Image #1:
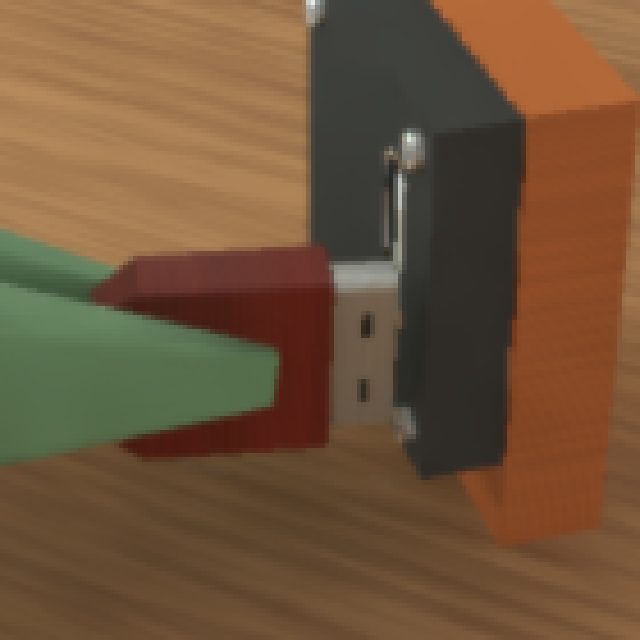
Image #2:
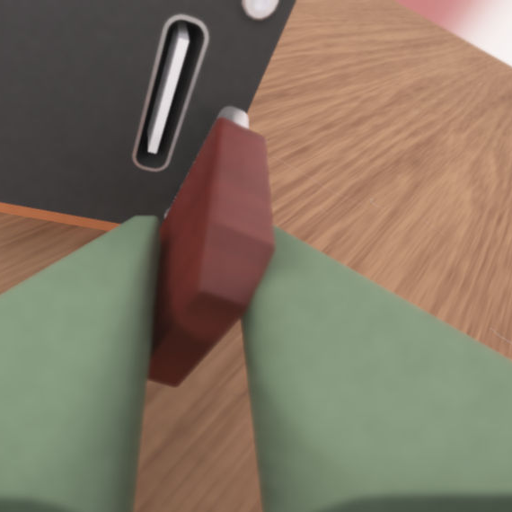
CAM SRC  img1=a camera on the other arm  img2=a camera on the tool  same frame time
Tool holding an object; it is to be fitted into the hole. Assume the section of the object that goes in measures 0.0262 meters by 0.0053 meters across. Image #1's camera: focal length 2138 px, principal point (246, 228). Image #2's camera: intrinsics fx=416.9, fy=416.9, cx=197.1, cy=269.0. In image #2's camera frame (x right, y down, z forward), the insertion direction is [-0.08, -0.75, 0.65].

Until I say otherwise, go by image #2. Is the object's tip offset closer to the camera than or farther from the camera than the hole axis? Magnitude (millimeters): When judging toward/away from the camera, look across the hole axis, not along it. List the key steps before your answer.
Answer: Image #2: tip at (205, 169), hole at (166, 103)
Image #1: tip at (393, 343), hole at (392, 244)
Let g be the gap along the axis, d the offset away from image #2's camera, and s the offset to the right in image #2
s ≈ 5.6 mm
In image #2 it looks 11.7 mm out along the axis: 0.46 g + 0.89 d - 0.07 s = 11.7
In image #1 it looks 2.0 mm out along the axis: 0.96 g + 0.05 d - 0.28 s = 2.0
Solving: g = 3.1 mm, d = 12.0 mm
Answer: 12.0 mm farther
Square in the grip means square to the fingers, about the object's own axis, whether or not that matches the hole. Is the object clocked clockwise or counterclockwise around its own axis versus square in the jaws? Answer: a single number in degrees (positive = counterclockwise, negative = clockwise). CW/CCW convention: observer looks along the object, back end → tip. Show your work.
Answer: Across its tip, its midline runs from (192, 163) to (218, 174)
Square in the fingers, that would run from (191, 168) to (219, 169)
So it's rolled about 25° clockwise
Answer: -25
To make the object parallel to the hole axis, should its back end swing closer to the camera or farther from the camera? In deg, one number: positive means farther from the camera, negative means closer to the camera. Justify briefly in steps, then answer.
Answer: If it were straight, the object would be seen about 36° from end-on
It's seen about 32° from end-on
Its back end leans 36 - 32 = 4° closer to the camera, so its tip points farther from the camera
Answer: 4
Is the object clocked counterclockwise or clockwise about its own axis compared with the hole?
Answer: Clockwise
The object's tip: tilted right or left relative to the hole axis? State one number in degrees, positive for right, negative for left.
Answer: 8
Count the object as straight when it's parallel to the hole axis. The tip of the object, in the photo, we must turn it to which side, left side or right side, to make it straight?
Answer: left
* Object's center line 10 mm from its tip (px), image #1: (318, 348)
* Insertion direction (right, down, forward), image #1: [0.96, -0.15, 0.22]
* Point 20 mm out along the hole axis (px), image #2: (171, 174)
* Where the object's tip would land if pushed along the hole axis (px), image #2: (204, 159)
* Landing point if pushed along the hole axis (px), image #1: (415, 339)
